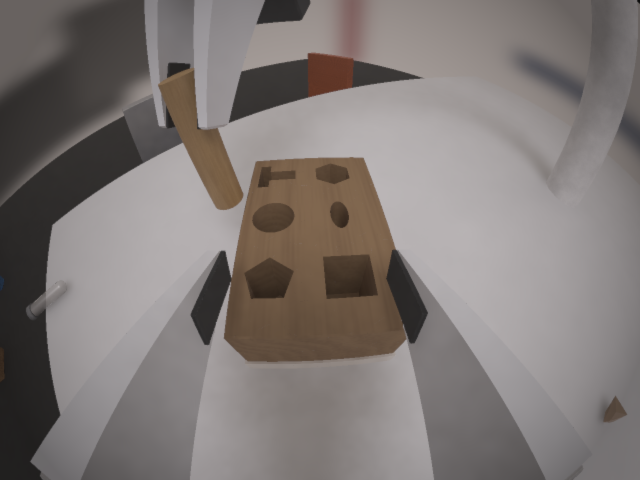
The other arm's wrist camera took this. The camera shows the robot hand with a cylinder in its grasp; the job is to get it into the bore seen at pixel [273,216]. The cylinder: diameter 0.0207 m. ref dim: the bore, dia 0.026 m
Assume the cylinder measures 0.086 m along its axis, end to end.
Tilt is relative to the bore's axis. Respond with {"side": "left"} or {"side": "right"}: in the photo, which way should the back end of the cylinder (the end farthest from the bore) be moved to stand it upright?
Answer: {"side": "right"}
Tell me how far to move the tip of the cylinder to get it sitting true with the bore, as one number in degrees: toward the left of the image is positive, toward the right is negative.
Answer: 6°
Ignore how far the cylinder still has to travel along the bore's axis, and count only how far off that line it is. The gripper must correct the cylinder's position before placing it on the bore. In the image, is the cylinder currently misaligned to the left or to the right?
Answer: To the left
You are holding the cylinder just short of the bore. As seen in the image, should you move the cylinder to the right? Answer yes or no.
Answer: Yes
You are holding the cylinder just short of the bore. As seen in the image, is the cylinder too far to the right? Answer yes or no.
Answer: No
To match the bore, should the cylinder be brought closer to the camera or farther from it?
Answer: Closer
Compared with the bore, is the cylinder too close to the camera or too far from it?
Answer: Too far
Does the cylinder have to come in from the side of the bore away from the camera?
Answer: Yes
